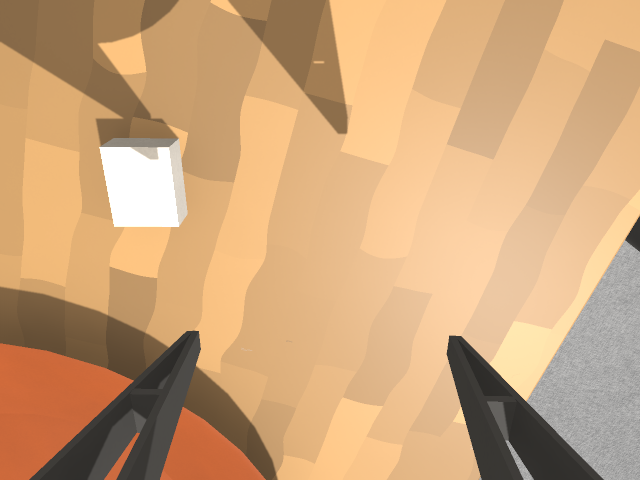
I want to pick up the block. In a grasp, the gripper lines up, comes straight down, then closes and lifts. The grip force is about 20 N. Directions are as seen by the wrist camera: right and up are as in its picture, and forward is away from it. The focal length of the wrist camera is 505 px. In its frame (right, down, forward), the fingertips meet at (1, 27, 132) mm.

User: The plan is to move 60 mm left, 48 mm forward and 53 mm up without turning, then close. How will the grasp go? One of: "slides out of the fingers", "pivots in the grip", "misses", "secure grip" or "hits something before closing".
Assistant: secure grip
